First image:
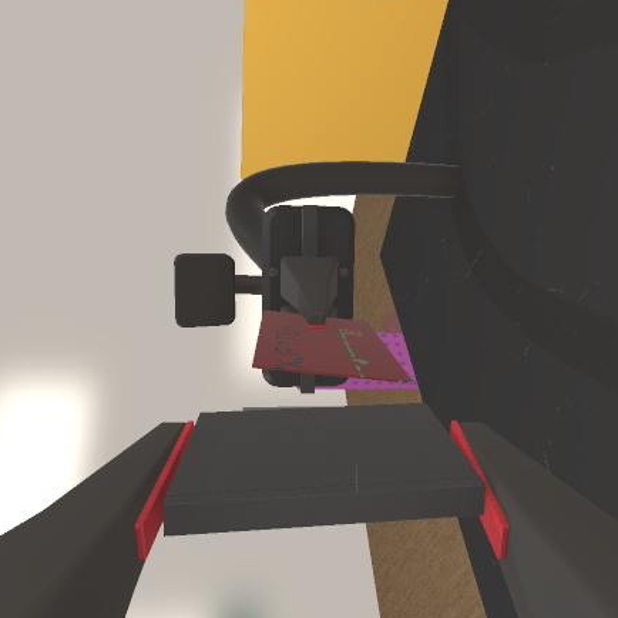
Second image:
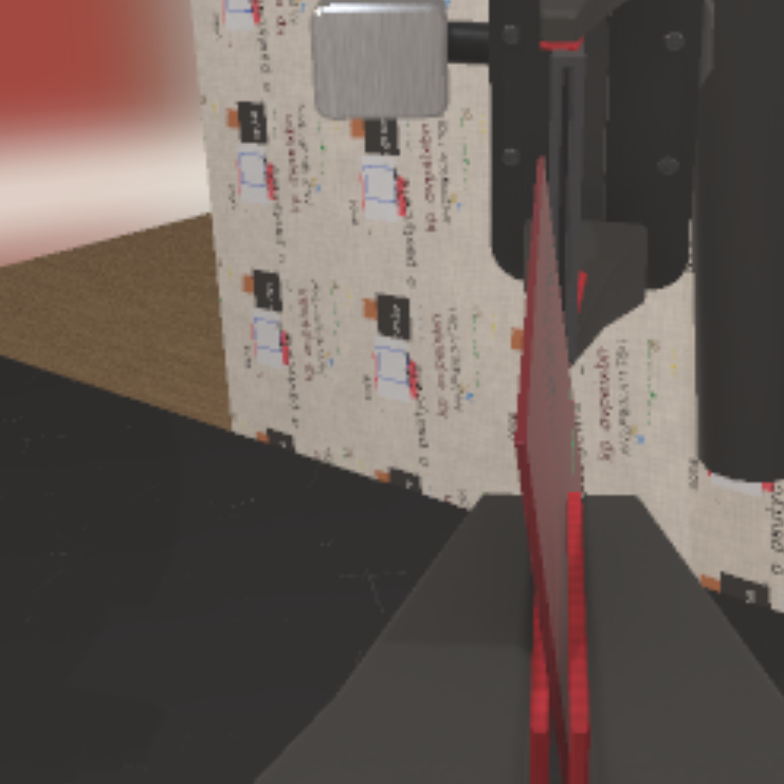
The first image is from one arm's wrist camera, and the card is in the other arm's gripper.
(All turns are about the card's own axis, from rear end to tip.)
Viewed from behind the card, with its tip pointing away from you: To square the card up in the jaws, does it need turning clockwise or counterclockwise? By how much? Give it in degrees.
clockwise, 7 degrees
